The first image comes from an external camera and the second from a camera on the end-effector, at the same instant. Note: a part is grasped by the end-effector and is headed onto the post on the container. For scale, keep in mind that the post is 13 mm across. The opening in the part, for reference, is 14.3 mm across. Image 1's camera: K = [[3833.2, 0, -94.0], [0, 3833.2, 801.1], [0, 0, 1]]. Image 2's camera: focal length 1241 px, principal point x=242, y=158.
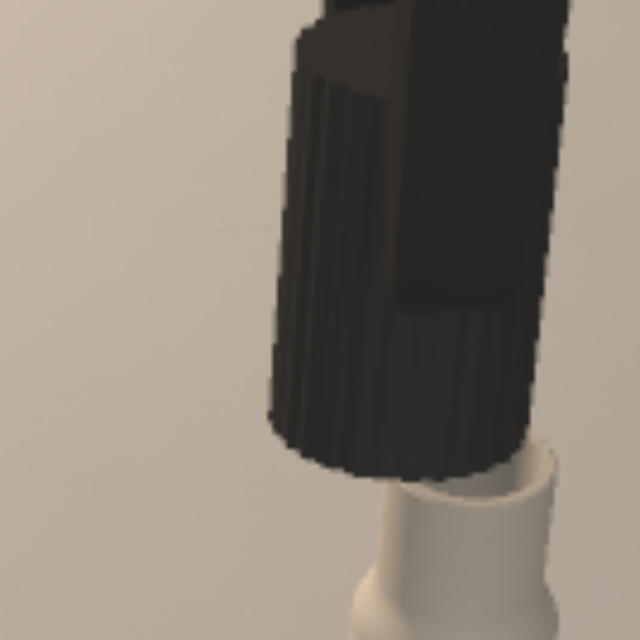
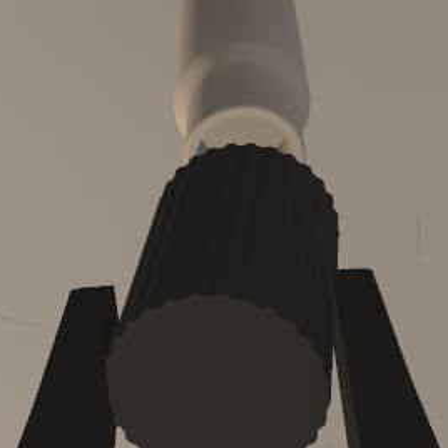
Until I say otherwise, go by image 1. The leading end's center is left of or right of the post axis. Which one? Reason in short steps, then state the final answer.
Leading end at x=397, y=422, post at x=471, y=458
Gap along the axis ≈ 3.6 mm
Pushed straight on, it lands at x=394, y=461
Its miss has a component of 76.5 px left
Scale that way ≈ 13.3 px/mm
Offset = 76.5 / 13.3 = 5.8 mm
Answer: Left

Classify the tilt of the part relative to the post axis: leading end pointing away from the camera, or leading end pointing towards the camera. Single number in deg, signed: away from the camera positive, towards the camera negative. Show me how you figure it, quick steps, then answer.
If it were straight, the part would be seen about 57° from end-on
It's seen about 63° from end-on
Its tail end leans 63 - 57 = 6° away from the camera, so its leading end points towards the camera
Answer: -6

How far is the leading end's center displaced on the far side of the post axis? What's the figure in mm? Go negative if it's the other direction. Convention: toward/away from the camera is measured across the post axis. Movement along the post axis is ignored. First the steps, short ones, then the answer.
Image 1: leading end at x=397, y=422, post at x=471, y=458
Image 2: leading end at x=247, y=225, post at x=245, y=161
Let g be the gap along the axis, d the offset away from image 1's camera, and s the offset to the right in image 1
s ≈ -5.8 mm
In image 1 it looks 2.2 mm out along the axis: 0.83 g + 0.56 d + 0.01 s = 2.2
In image 2 it looks -0.1 mm across the axis (right is positive): -0.97 d + 0.24 s = -0.1
Solving: g = 3.6 mm, d = -1.3 mm
Answer: -1.3
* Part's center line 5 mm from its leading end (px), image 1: x=403, y=362
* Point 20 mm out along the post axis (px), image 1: x=495, y=229
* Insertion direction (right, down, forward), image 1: [0.01, 0.77, 0.63]
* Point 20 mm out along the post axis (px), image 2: x=250, y=259
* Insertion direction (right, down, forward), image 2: [-0.02, -0.45, 0.89]
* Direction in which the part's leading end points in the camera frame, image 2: [0.09, -0.43, 0.90]
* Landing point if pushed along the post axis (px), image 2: x=246, y=209
